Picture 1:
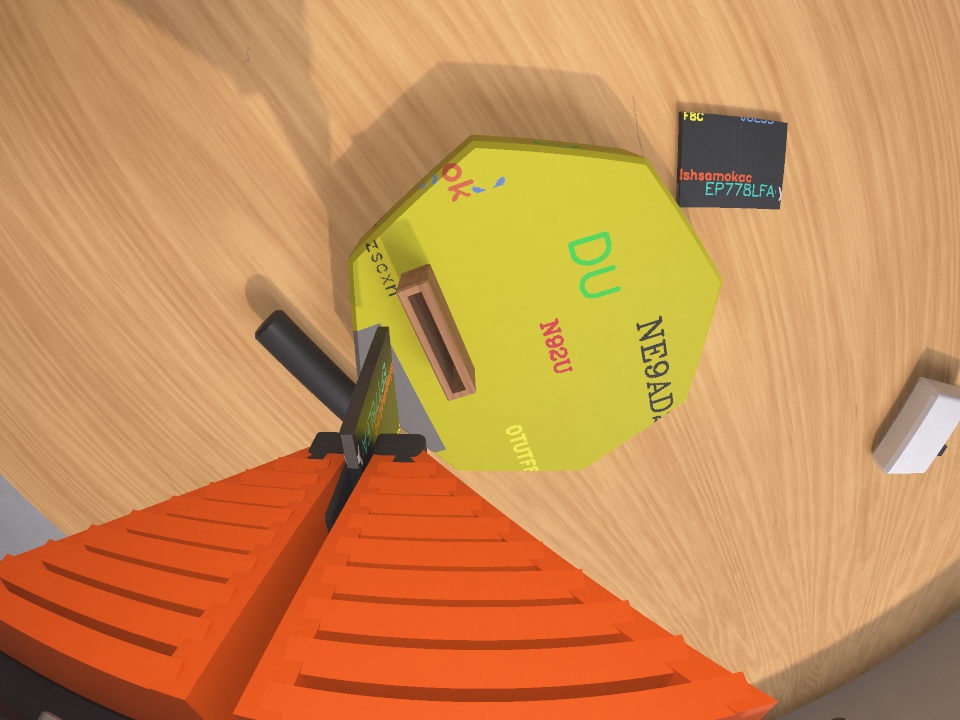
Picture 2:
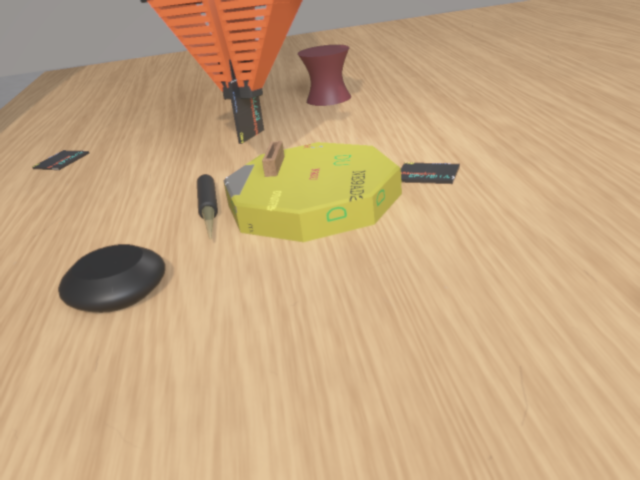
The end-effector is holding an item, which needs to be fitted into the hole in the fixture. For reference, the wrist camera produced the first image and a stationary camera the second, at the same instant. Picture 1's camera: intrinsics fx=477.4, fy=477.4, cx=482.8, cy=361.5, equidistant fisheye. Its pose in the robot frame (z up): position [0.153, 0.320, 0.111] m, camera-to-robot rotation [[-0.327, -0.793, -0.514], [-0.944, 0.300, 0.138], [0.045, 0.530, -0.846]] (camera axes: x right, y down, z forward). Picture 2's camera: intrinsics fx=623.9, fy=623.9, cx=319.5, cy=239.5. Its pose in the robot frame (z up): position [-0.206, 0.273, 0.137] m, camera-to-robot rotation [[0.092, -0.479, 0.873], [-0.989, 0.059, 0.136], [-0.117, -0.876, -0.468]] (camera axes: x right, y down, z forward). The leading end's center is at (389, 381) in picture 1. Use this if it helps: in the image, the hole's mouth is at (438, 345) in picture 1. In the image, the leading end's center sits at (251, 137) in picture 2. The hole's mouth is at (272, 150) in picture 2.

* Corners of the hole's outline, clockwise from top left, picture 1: (407, 296), (421, 291), (466, 389), (452, 393)
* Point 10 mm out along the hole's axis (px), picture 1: (436, 372)
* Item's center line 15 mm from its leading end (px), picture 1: (377, 427)
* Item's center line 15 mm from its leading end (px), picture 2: (247, 109)
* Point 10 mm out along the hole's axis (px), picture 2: (269, 132)
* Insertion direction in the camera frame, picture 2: [0.12, 0.88, 0.47]
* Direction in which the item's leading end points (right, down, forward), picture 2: [0.11, 0.90, 0.43]
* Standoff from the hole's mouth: 8.1 mm
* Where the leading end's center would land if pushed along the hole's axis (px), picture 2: (254, 151)
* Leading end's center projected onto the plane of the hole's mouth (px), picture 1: (394, 359)

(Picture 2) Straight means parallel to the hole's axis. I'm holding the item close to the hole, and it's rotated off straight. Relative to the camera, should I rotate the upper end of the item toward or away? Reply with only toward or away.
toward

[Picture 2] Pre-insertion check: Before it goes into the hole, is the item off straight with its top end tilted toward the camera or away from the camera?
Its top end is tilted 2.5° away from the camera.

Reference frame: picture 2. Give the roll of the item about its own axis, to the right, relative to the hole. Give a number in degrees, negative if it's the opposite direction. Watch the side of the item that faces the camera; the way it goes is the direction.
-19.3

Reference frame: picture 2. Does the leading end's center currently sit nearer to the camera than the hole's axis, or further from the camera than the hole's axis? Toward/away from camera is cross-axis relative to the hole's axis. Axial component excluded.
Further

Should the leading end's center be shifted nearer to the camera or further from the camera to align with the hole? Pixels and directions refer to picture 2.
Nearer

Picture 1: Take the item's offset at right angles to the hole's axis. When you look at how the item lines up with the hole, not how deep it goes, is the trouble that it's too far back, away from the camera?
Yes

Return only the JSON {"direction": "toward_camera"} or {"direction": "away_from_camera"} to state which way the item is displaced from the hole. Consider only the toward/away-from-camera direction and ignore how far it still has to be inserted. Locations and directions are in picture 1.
{"direction": "away_from_camera"}
